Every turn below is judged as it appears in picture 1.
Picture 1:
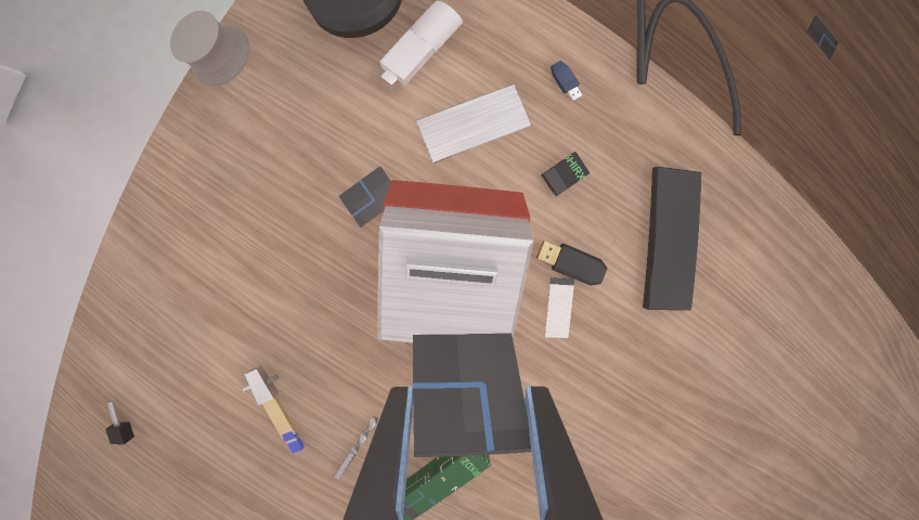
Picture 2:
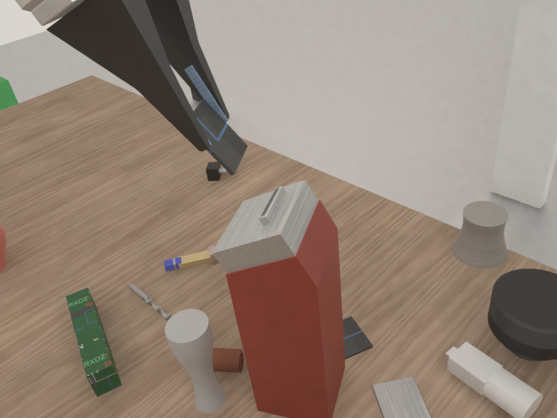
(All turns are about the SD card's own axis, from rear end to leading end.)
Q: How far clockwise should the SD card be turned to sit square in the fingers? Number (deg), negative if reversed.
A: -3
